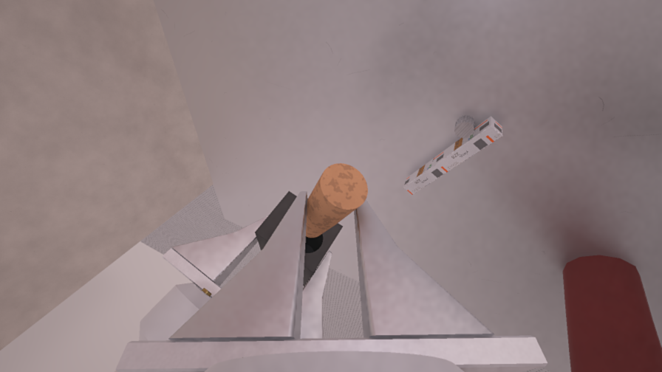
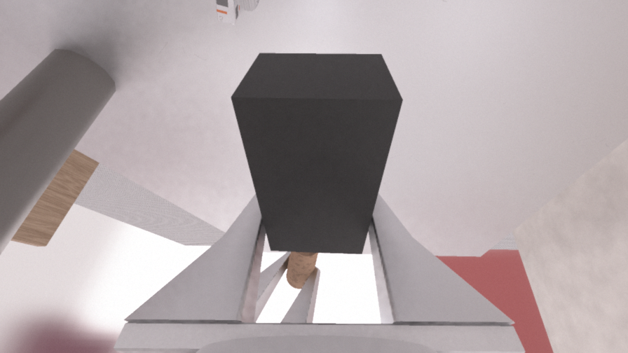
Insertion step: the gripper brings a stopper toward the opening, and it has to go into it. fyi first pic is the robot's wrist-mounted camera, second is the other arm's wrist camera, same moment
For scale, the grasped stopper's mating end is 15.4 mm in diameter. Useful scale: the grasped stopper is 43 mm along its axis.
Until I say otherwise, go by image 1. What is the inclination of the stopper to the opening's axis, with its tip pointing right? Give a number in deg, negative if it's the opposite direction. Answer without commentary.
-9.1
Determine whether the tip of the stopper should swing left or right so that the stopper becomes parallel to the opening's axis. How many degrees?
Right, 9.1 deg
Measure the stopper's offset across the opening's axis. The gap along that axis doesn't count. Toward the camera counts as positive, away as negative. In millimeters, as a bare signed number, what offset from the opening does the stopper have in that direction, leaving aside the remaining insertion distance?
-1.8
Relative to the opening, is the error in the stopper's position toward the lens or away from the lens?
Away from the lens
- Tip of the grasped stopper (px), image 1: (311, 223)
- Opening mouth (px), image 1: (308, 237)
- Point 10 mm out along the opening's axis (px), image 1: (309, 232)
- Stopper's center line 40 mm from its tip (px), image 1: (341, 189)
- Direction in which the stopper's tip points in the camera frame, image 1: [-0.31, 0.41, 0.86]
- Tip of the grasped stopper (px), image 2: (307, 243)
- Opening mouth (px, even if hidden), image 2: (303, 225)
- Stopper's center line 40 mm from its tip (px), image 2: (299, 273)
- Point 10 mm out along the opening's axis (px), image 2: (304, 237)
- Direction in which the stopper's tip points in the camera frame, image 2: [0.14, -0.67, -0.73]
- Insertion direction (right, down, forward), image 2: [-0.01, -0.72, -0.69]
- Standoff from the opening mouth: 17.9 mm
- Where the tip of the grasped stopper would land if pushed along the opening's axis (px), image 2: (305, 222)
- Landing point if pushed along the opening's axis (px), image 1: (308, 234)
